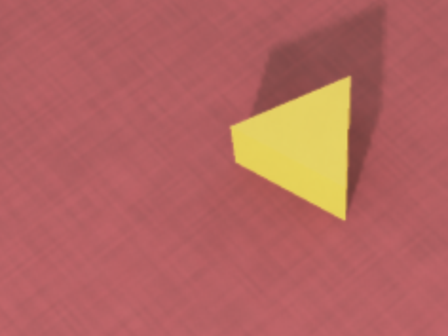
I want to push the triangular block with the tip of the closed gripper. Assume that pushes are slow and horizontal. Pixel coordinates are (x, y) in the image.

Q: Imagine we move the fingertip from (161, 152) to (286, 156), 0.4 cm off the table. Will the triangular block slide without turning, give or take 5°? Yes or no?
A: Yes
